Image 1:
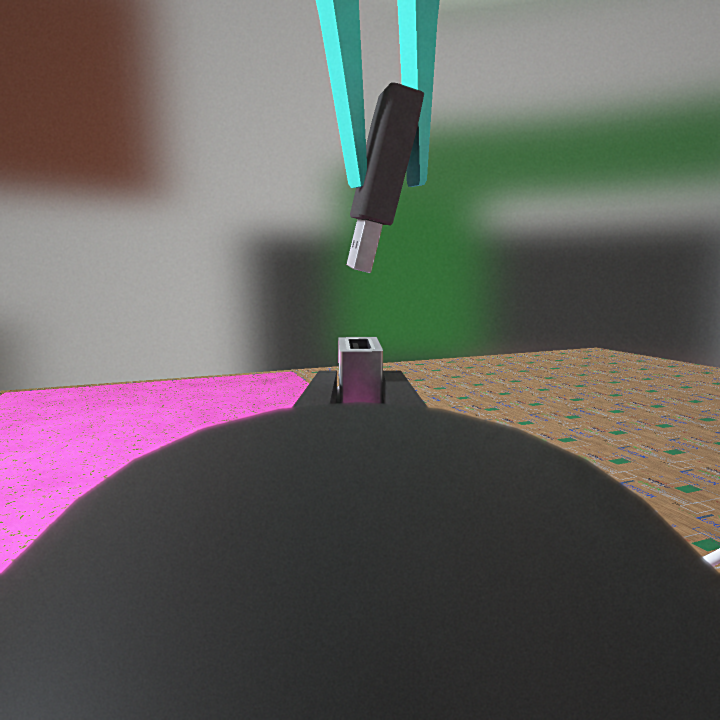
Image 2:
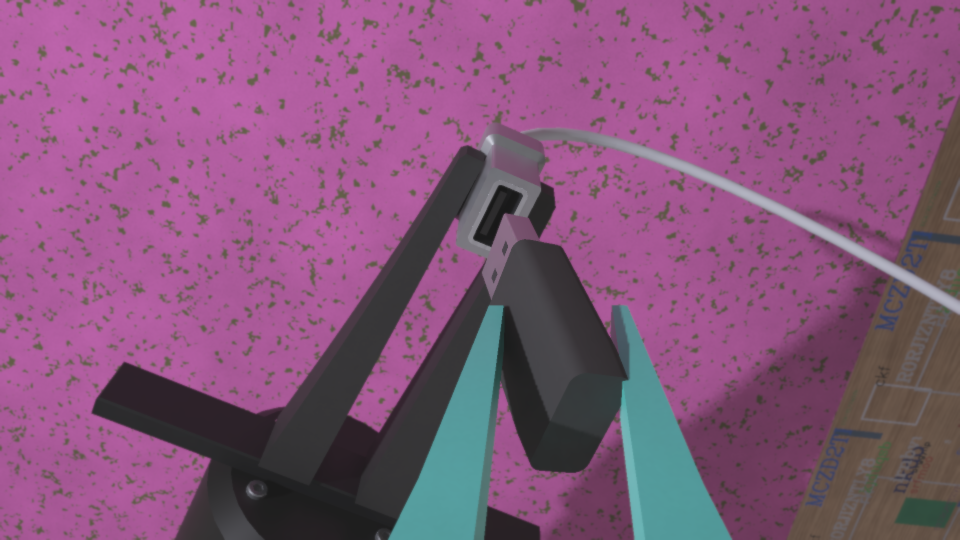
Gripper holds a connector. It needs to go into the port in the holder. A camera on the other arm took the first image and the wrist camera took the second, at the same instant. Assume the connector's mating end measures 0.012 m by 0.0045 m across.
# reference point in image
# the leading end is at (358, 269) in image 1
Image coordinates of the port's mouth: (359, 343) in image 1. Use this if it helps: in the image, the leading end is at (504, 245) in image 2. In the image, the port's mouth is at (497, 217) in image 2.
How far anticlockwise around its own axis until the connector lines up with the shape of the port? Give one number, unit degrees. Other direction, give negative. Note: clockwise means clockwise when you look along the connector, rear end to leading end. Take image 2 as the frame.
-6.1
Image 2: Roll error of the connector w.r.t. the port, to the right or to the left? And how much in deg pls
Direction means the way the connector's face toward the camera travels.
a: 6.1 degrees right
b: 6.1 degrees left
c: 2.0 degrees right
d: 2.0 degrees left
b
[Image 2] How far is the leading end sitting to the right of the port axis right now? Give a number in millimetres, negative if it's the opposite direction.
+1
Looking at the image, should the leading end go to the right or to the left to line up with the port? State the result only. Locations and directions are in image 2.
left
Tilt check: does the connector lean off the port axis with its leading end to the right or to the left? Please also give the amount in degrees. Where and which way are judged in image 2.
left, 12.7 degrees
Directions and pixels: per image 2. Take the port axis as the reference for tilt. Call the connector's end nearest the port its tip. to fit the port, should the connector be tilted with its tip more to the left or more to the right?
right
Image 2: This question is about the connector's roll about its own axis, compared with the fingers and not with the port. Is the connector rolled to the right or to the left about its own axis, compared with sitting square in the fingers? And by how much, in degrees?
right, 21.9 degrees
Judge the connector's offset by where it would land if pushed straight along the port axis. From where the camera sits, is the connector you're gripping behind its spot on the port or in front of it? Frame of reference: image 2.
In front
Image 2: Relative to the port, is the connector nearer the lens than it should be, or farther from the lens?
Nearer
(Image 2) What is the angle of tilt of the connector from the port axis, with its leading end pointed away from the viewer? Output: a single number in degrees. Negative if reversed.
-5.8
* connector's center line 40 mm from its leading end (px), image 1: (399, 100)
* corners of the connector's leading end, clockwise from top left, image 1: (346, 264), (362, 268), (371, 273), (353, 269)
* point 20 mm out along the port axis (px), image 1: (359, 263)
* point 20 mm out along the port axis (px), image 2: (496, 267)
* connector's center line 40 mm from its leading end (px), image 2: (576, 418)
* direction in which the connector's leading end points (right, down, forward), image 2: [-0.19, -0.56, 0.81]
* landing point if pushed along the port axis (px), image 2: (504, 201)
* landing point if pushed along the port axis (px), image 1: (358, 341)
